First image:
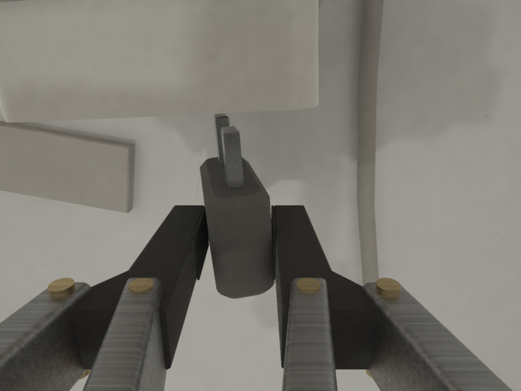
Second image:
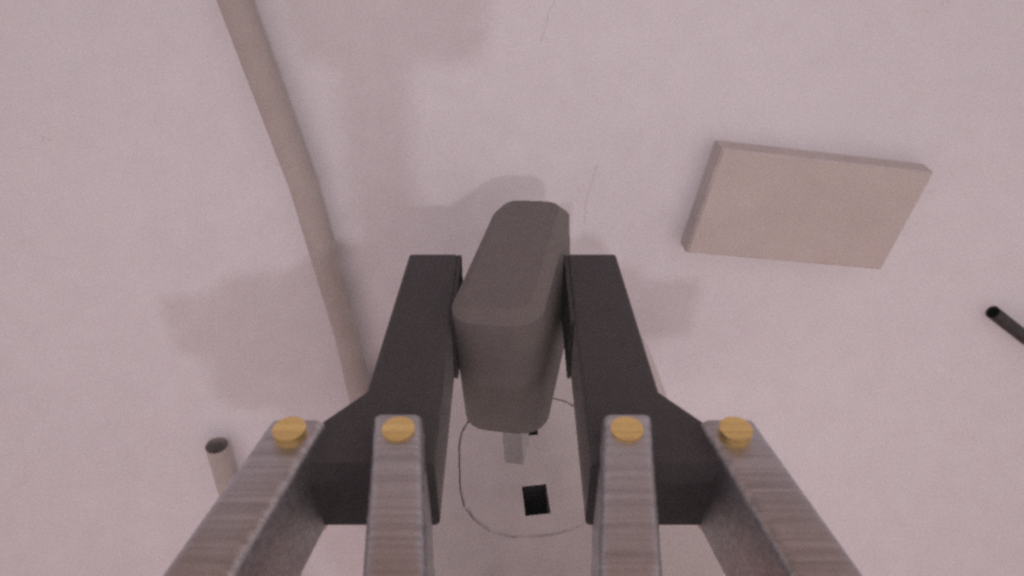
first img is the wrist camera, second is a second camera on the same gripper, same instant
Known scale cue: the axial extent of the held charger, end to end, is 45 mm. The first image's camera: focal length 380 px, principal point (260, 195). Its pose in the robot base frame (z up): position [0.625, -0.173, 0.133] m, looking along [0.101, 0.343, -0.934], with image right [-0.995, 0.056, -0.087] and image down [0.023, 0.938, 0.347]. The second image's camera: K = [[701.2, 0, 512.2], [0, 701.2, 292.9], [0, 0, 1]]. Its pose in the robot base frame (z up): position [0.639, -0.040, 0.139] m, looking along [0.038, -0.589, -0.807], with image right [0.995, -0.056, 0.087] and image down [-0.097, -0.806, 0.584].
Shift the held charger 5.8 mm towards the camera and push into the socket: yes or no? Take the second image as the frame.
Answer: No. Turn the held charger 16° counterclockwise, as seen from its rear end. Then make that move, and guide it straight in.
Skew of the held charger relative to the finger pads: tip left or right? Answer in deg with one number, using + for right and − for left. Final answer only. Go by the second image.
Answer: 3
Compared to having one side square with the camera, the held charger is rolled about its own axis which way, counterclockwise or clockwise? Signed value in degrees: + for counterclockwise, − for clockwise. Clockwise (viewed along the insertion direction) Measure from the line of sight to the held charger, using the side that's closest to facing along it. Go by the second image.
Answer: -13
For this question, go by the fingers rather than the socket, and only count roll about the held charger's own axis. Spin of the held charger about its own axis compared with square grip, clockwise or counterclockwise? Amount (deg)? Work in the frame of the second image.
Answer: Clockwise, 11°
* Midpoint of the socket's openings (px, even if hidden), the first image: (218, 95)
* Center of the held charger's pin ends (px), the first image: (224, 121)
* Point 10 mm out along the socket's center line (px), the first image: (222, 133)
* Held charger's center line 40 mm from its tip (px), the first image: (236, 248)
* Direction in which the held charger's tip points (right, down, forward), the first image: [-0.06, -0.93, -0.37]
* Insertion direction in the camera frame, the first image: [-0.06, -0.94, -0.34]
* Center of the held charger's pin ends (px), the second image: (526, 417)
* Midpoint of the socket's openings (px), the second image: (530, 459)
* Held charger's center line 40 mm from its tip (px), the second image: (516, 268)
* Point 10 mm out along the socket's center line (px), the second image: (528, 429)
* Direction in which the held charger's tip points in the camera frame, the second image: [0.06, 0.82, 0.57]
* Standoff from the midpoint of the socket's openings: 7.6 mm
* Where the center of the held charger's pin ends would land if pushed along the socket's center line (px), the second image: (528, 440)
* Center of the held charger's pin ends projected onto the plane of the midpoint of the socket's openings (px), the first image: (222, 93)
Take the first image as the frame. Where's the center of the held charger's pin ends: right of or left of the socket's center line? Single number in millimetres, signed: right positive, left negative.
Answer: 1.0
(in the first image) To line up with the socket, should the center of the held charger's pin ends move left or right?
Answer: Left
